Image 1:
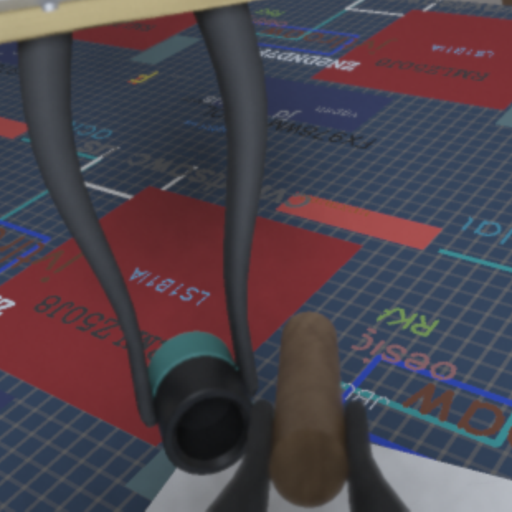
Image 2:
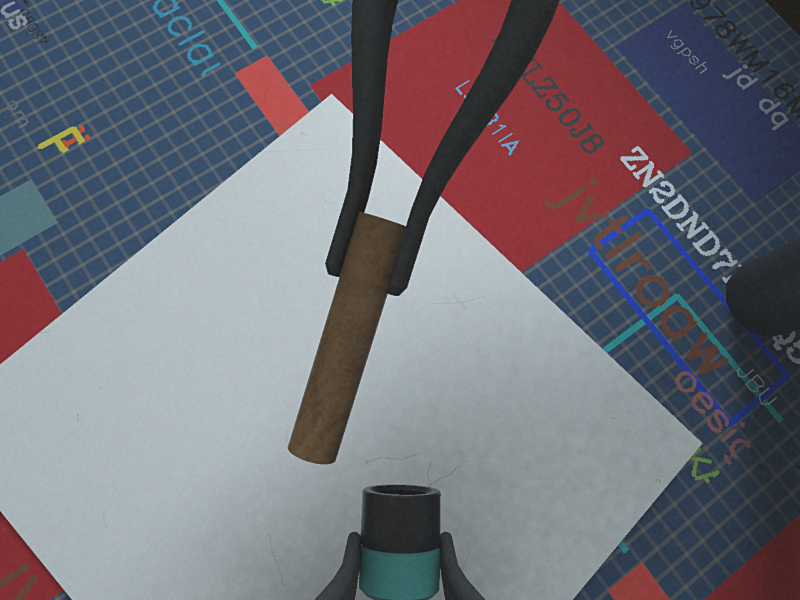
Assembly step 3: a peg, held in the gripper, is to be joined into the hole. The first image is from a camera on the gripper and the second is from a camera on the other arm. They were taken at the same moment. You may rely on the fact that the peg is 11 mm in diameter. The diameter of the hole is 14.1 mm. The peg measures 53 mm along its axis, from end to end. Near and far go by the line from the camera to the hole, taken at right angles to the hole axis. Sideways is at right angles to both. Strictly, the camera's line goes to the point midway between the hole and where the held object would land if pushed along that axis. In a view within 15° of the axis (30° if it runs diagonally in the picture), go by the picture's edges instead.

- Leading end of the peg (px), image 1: [309, 339]
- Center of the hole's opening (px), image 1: [211, 433]
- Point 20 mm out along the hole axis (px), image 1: [234, 498]
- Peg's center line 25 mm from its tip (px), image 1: [309, 389]
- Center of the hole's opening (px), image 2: [401, 489]
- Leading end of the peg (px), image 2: [311, 452]
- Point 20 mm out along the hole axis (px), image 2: [403, 409]
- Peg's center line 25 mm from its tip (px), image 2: [345, 344]
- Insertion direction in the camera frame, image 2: [-0.02, 0.99, -0.17]
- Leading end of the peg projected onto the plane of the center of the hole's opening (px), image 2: [309, 502]
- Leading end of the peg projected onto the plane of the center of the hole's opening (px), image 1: [293, 313]
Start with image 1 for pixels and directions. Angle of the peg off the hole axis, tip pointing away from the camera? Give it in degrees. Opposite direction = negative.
18
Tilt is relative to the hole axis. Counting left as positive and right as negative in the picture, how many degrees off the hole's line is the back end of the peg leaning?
12°
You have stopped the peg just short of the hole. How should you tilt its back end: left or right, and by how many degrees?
Right, 12°
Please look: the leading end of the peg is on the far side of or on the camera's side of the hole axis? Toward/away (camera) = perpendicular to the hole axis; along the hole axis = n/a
Camera's side
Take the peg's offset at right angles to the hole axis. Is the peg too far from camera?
No
